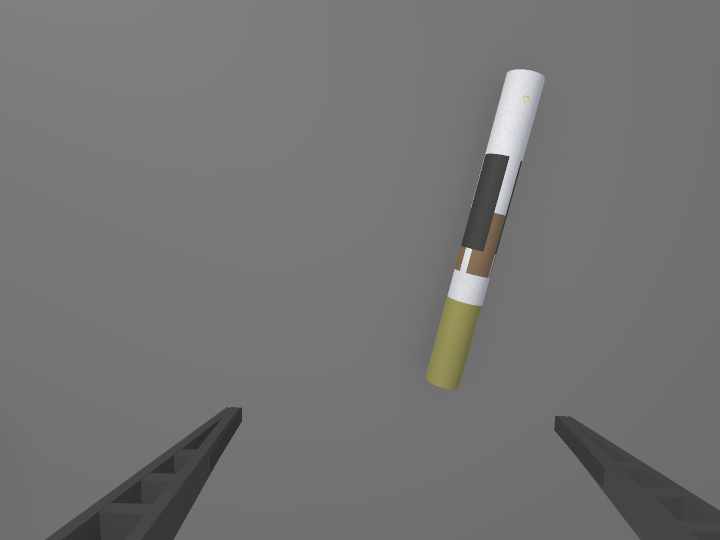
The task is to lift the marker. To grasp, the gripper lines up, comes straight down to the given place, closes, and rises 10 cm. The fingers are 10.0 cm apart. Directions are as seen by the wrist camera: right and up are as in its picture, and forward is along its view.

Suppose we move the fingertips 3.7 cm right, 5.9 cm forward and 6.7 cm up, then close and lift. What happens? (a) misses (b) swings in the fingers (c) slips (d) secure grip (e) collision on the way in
d

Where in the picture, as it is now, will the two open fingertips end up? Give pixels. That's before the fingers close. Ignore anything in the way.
(357, 224) and (579, 228)

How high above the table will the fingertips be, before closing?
0.6 cm
